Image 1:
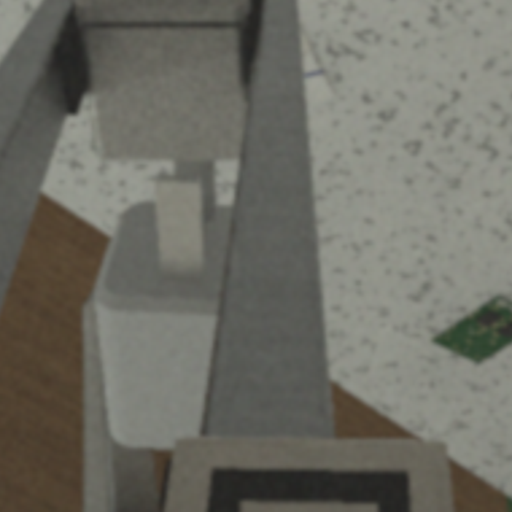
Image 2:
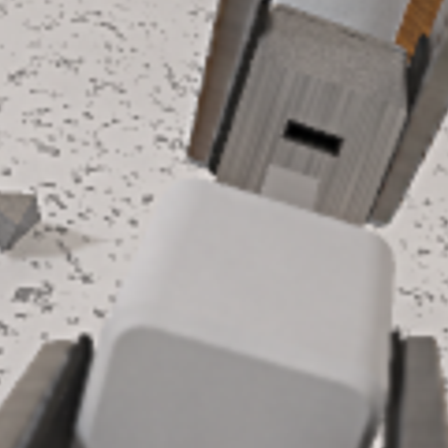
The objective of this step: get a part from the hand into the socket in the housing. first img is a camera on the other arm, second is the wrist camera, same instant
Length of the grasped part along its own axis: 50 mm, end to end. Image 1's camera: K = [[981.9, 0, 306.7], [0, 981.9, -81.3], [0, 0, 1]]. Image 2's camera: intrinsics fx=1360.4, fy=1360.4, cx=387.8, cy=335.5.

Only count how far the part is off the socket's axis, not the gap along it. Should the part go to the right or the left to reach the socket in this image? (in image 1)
The right
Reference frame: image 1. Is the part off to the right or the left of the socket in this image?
The left
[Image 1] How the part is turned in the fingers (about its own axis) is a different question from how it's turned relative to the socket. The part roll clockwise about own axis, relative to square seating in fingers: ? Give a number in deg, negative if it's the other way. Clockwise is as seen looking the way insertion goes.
20
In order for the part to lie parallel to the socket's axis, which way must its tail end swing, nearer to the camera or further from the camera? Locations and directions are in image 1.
Further
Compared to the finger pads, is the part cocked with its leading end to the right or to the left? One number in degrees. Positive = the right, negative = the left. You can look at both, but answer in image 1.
0
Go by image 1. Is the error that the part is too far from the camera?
Yes
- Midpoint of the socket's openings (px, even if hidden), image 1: [187, 93]
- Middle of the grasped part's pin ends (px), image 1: [185, 148]
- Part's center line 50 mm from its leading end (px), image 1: [198, 391]
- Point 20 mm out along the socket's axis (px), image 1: [196, 203]
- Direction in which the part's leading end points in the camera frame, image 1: [0.01, -0.91, -0.41]
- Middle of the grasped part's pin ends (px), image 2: [278, 221]
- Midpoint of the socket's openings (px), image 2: [297, 180]
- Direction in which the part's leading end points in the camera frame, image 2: [0.03, -0.48, 0.87]
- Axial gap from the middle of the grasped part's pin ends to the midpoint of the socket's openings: 11 mm
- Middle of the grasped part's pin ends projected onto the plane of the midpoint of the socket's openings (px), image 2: [286, 185]
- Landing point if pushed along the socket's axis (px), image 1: [180, 89]
